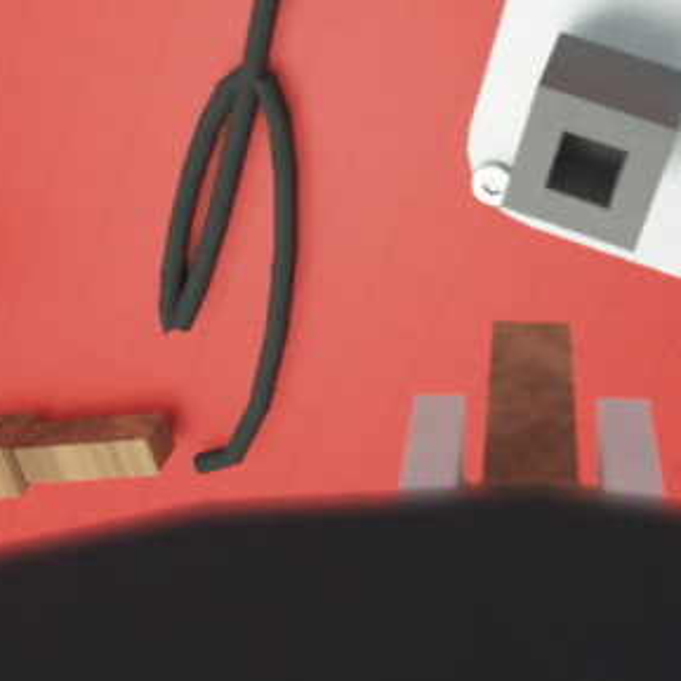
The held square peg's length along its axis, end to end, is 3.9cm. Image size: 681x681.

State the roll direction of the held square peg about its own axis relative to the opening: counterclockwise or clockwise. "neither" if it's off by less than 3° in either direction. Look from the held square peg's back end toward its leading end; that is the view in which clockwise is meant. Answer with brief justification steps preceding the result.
Across its leading end, its midline runs from [492, 353] to [570, 355]
Matched to the opening, that would run from [493, 344] to [568, 365]
So it's rolled about 16° counterclockwise
Answer: Counterclockwise
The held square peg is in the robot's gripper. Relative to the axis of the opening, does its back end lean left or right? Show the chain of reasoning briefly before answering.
Leading end at [531, 354]
10 mm back along its center line: [530, 413]
If it were straight, that would be at [511, 422]
The difference has a component of 15.9 px right
At about 11.77 px/mm, that's 15.9 / 11.77 = 1.4 mm
Its back end leans asin(1.4 / 10) = 8° that way, so its leading end points left
Answer: Right
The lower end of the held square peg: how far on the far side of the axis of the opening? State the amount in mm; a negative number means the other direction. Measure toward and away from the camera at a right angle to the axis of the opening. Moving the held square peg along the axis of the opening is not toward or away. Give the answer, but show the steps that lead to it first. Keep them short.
Leading end at [531, 354], opening at [586, 170]
Gap along the axis ≈ 37.1 mm
Pushed straight in, it lands at [582, 175]
Its miss has a component of 6.2 px away from the camera
Scale that way ≈ 7.34 px/mm
Offset = 6.2 / 7.34 = 0.8 mm
Answer: 0.8
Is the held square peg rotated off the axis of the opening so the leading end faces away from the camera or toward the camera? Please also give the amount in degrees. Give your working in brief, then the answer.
Leading end at [531, 354]
10 mm back along its center line: [530, 413]
If it were straight, that would be at [511, 422]
The difference has a component of 13.5 px toward the camera
At about 9.39 px/mm, that's 13.5 / 9.39 = 1.4 mm
Its back end leans asin(1.4 / 10) = 8° that way, so its leading end points away from the camera
Answer: Away, 8°
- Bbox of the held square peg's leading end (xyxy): [492, 318, 570, 390]
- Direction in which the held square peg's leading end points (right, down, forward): [0.06, -0.25, 0.97]
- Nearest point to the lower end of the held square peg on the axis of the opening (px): [536, 348]
